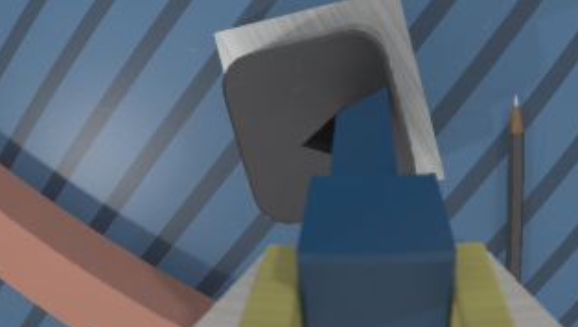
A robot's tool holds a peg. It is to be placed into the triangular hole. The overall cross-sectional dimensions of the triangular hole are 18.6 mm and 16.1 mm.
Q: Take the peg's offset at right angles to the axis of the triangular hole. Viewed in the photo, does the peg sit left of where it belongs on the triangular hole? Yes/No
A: No

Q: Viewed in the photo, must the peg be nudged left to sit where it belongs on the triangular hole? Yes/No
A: Yes

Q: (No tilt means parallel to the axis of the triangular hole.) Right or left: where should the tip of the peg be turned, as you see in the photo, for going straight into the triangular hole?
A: right

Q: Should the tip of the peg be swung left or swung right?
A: It should be swung right.

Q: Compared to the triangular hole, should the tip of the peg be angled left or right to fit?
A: Right.

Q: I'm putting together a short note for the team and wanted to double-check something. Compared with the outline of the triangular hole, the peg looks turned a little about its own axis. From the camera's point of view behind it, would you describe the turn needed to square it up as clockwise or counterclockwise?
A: Counterclockwise

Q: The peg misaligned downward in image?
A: No

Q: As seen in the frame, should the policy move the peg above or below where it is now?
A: Below

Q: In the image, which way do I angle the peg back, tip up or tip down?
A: Tip down

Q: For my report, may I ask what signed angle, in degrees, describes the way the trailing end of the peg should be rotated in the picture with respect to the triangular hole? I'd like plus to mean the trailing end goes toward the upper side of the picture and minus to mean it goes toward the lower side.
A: +8°

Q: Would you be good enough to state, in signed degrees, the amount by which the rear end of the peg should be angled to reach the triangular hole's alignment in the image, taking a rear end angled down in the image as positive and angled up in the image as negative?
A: -8°
